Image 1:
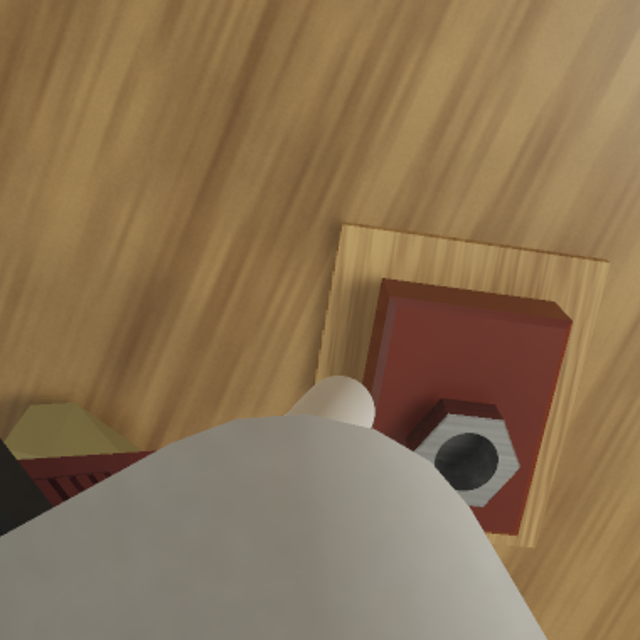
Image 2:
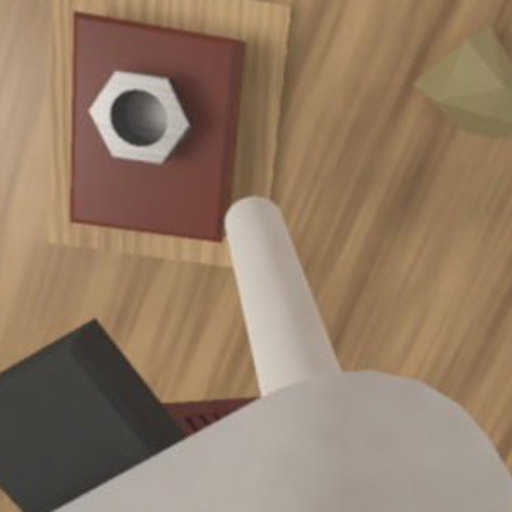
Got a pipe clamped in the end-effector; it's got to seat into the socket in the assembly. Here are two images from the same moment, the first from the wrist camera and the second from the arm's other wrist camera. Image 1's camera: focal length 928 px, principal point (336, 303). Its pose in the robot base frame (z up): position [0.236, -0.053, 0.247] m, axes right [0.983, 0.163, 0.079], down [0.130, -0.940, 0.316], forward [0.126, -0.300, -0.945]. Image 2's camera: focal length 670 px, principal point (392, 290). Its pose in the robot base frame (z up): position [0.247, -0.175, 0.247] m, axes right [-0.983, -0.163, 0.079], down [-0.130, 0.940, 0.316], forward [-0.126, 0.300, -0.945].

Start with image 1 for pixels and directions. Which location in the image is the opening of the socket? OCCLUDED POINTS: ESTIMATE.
(466, 462)

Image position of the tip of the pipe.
(339, 410)

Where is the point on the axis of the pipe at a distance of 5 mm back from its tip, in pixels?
(335, 415)

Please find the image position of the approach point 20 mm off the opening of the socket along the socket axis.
(485, 505)

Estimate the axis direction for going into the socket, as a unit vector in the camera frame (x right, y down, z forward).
[-0.08, -0.32, 0.95]

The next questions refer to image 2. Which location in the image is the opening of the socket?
(138, 118)

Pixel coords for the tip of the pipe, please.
(254, 222)

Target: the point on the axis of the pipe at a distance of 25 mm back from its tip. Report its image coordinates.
(267, 268)

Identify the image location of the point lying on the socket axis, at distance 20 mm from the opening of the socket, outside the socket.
(116, 124)

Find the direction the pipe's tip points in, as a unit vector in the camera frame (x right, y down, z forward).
[-0.30, -0.52, 0.80]

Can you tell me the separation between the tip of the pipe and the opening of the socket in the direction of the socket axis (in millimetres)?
22.5

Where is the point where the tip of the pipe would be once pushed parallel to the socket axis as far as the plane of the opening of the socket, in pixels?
(262, 205)

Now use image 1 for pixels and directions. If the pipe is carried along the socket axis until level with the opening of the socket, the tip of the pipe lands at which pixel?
(331, 369)

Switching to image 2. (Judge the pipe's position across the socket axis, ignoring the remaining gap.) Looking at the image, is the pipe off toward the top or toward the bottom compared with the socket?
It's off toward the bottom of the image.

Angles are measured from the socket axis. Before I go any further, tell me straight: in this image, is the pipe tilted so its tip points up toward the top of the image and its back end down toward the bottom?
Yes

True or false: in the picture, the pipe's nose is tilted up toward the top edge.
True

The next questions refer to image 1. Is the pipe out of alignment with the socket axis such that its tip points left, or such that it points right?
right

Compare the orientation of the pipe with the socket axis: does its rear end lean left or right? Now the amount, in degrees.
8° left
